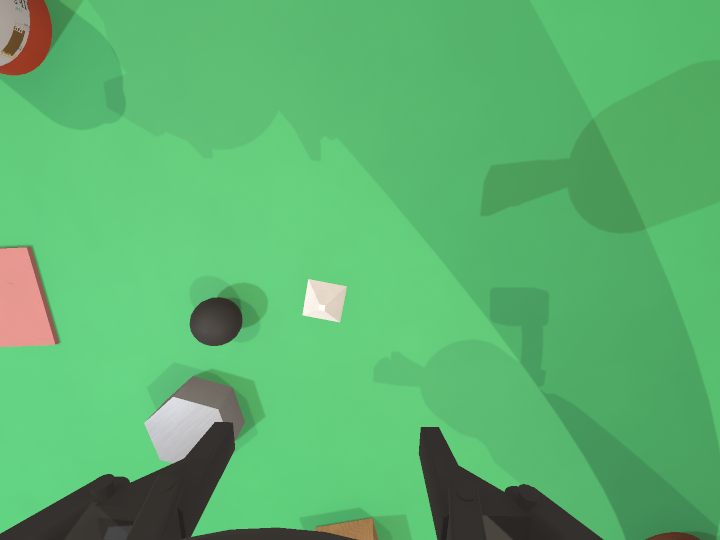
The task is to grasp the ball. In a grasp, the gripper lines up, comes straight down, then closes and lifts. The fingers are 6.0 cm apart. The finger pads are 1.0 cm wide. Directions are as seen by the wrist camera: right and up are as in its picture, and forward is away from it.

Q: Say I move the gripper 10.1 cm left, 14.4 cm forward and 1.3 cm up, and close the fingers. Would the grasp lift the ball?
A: Yes.

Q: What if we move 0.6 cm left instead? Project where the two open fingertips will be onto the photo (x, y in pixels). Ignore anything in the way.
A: [217, 435] and [402, 440]

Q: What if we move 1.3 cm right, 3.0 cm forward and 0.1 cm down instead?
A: [295, 400] and [437, 403]

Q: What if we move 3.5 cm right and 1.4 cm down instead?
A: [342, 478] and [528, 482]

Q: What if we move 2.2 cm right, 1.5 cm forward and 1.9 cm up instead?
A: [310, 362] and [471, 366]
